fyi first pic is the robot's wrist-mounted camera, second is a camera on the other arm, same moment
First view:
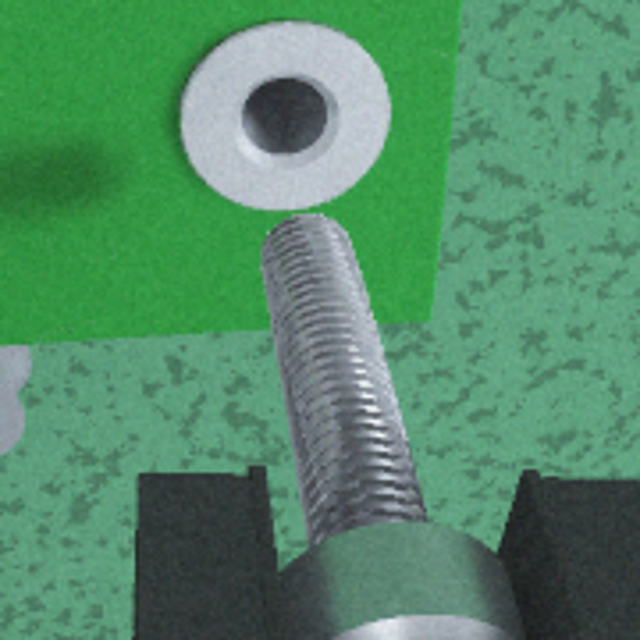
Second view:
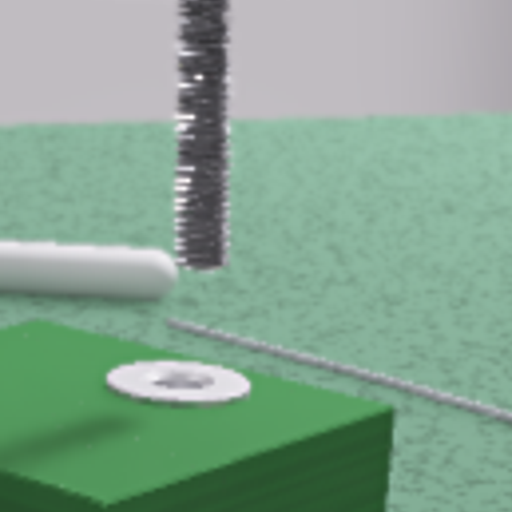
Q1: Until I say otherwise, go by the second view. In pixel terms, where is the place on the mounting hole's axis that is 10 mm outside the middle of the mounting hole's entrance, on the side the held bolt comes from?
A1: [181, 324]
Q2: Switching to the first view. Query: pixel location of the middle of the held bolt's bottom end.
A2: [305, 251]
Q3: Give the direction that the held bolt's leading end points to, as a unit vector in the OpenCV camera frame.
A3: [0.02, -0.65, 0.76]
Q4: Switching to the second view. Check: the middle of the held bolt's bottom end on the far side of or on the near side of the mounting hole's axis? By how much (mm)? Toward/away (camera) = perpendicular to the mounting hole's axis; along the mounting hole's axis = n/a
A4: near side, 3.4 mm
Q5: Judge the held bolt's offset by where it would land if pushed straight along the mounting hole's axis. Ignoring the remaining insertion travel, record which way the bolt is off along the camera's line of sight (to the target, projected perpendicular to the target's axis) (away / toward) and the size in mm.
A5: Toward, 3.4 mm
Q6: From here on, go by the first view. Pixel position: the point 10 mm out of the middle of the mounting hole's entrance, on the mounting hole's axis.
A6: [298, 162]
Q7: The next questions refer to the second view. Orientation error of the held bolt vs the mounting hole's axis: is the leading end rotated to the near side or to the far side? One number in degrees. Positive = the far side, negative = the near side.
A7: -0.5
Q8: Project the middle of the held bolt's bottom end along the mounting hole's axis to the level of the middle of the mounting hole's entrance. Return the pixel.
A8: [196, 385]
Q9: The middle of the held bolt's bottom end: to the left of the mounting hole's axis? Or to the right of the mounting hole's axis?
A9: right
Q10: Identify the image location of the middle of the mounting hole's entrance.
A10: [178, 379]
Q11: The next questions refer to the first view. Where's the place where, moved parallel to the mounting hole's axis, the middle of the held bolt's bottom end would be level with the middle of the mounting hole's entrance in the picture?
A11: [279, 155]
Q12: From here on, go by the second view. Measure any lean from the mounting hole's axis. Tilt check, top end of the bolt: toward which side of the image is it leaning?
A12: Left
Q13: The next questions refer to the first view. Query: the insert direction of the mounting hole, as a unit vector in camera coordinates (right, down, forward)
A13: [-0.01, -0.68, 0.73]
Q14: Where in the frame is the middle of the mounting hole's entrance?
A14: [286, 122]
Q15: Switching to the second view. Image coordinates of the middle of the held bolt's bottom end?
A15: [202, 266]
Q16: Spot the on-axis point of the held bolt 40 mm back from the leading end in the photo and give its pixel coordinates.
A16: [204, 24]
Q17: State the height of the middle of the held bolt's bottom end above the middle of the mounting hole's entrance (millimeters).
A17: 21.1 mm
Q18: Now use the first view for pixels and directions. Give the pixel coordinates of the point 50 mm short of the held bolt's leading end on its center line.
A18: [383, 606]
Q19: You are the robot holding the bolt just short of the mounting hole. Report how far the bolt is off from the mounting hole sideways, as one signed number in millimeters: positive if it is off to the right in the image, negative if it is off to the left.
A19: -1.9 mm
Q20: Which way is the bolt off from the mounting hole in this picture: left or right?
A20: left
